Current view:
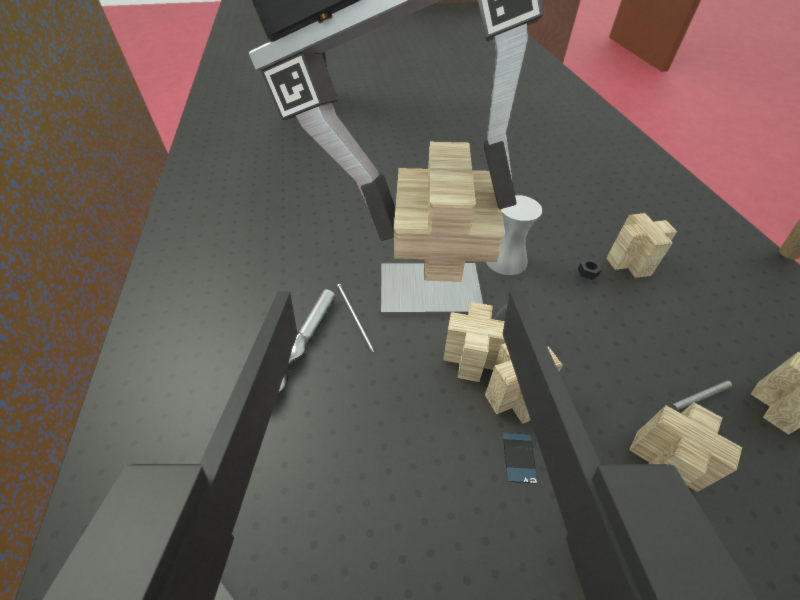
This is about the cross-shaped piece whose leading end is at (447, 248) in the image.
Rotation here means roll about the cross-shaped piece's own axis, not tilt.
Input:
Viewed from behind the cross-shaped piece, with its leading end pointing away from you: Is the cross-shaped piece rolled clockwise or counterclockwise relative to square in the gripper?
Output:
counterclockwise
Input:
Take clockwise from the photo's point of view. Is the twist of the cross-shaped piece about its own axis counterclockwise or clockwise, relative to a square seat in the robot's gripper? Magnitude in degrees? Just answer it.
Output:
22° clockwise
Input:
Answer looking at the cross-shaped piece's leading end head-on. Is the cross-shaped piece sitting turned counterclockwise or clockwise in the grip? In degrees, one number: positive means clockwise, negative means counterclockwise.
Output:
22
